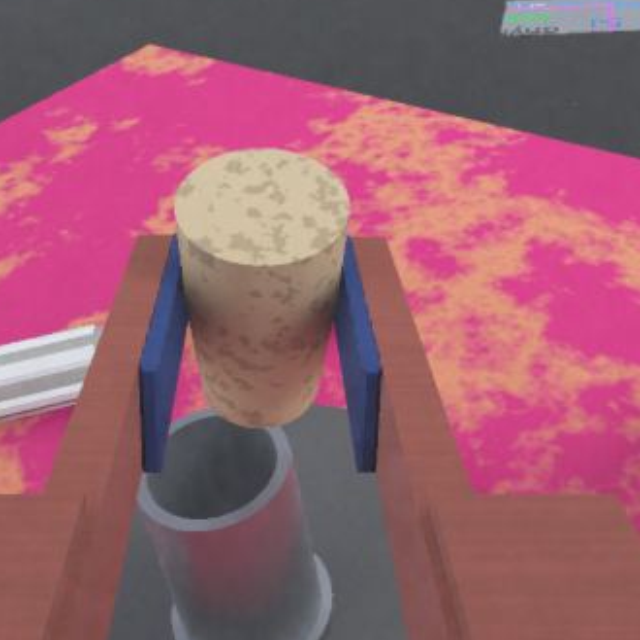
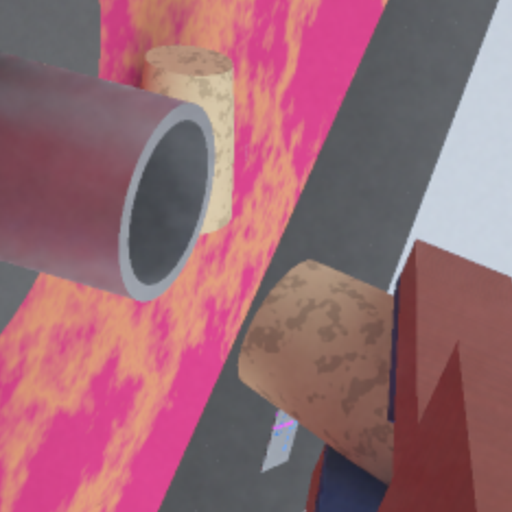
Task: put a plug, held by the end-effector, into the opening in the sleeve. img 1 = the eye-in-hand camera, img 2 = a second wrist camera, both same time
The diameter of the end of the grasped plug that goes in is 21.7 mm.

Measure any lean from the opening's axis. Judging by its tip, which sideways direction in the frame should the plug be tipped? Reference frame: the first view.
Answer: Right

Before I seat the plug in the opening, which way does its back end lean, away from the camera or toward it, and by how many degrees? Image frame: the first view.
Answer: Toward the camera, by 12 degrees.

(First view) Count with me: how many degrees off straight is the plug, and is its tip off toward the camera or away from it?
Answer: 12 degrees, away from the camera.

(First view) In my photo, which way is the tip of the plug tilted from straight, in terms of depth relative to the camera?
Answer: Away from the camera

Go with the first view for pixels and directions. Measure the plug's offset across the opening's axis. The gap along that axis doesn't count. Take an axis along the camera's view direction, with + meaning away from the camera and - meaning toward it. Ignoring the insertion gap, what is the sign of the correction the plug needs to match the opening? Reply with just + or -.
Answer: +

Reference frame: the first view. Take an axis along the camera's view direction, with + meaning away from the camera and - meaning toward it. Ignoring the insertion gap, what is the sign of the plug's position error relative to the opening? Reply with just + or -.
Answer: -

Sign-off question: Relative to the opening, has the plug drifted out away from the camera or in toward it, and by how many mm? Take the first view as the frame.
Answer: In toward the camera, 2.8 mm

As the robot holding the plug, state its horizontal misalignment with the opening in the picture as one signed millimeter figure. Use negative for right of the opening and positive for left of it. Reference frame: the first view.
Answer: -11.1 mm

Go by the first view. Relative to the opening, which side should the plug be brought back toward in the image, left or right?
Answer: Left
